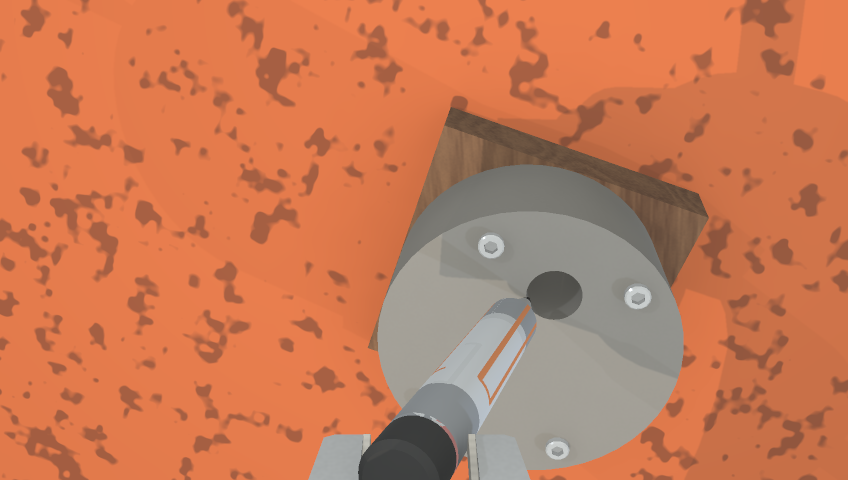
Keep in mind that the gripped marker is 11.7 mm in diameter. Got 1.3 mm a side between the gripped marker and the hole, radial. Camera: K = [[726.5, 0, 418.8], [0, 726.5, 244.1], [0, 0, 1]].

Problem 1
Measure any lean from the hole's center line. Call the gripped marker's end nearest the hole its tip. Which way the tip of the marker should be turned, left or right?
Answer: It should be turned to the left.

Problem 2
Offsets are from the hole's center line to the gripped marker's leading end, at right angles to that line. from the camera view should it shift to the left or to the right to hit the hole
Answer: to the right

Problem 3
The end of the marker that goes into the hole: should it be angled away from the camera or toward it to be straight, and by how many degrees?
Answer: Toward the camera, 14°

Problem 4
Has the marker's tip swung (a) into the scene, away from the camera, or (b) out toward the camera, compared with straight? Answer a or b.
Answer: a

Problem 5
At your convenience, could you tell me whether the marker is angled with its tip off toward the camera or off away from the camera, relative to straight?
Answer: Away
